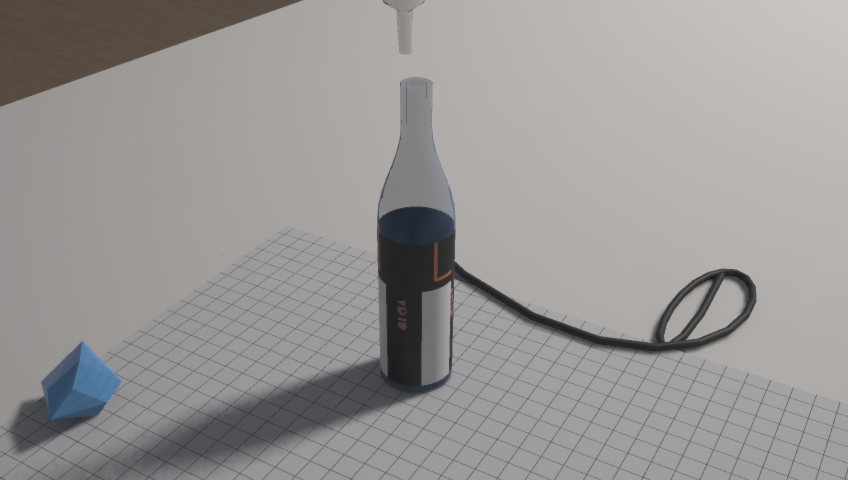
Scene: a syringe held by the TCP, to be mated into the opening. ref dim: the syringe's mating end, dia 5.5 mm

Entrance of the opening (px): (416, 83)
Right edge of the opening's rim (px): (426, 83)
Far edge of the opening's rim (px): (416, 79)
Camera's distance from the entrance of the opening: 32.0 cm
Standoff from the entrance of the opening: 10.7 mm
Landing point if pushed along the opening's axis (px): (406, 82)
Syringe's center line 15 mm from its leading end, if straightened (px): (405, 7)
